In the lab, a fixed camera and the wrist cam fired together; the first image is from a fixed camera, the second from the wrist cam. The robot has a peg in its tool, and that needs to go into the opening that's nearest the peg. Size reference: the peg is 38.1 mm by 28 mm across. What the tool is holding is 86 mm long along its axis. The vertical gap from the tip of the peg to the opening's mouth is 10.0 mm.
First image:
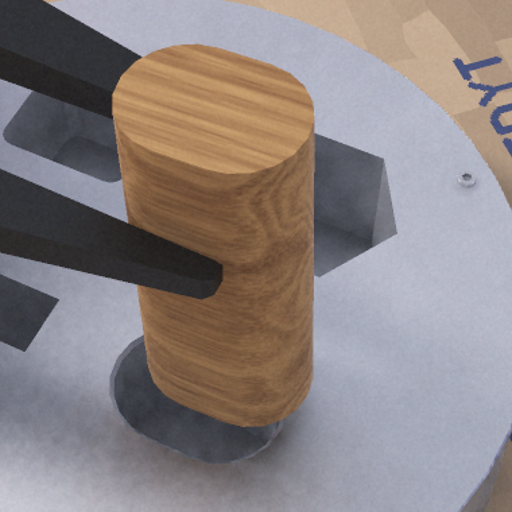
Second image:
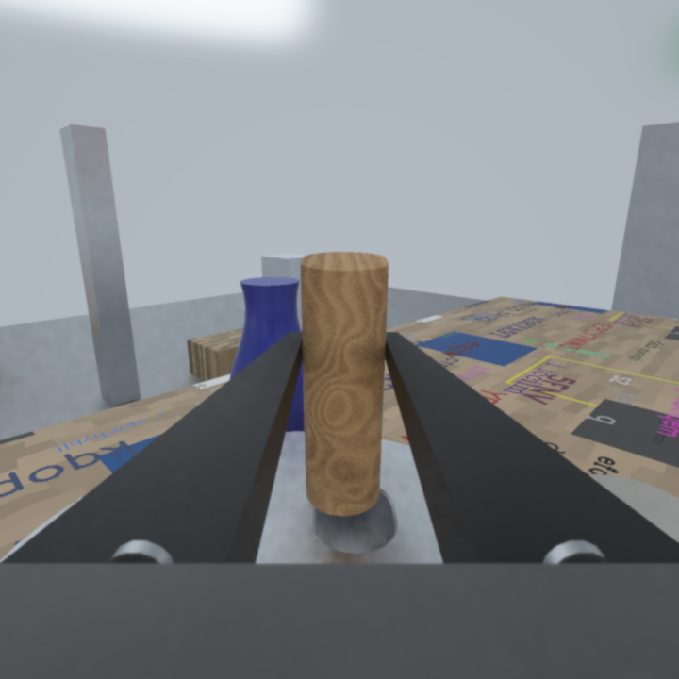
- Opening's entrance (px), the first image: (197, 392)
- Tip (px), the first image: (229, 364)
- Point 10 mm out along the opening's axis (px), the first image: (198, 370)
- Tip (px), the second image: (342, 481)
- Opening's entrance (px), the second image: (354, 513)
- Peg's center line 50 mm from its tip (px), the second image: (343, 363)
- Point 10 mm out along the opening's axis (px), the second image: (354, 490)
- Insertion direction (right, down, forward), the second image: [0.00, 0.96, 0.27]
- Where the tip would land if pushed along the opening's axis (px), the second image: (342, 503)
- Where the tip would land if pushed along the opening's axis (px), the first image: (229, 387)
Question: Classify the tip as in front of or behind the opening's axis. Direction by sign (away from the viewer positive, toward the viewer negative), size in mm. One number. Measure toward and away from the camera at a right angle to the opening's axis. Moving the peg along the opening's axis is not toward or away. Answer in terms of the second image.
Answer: +5.7
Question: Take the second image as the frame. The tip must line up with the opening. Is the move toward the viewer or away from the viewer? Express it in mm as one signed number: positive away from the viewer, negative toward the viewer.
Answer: -5.7
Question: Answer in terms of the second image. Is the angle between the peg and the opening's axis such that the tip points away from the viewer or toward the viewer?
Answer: Away
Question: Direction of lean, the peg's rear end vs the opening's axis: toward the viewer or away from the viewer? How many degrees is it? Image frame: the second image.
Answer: Toward, 3 degrees
